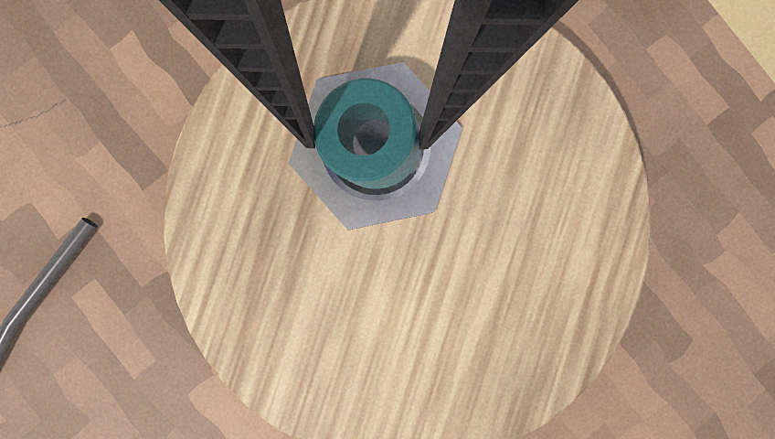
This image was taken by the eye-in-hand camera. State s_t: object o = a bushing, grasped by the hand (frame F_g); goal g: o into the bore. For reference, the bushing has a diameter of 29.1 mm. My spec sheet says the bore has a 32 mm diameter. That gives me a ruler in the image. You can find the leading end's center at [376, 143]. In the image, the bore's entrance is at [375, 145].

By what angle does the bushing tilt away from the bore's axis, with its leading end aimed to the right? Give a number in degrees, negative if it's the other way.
9.9
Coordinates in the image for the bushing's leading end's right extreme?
[422, 141]
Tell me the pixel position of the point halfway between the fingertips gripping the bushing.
[367, 140]
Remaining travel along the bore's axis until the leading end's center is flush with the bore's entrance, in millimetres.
Can't tell exactly from nearly end-on: roughly 0 to 9 mm. A look from the side would help.
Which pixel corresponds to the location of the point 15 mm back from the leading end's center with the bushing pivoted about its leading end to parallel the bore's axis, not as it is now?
[376, 134]
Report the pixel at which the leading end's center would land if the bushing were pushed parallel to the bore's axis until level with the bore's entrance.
[375, 146]
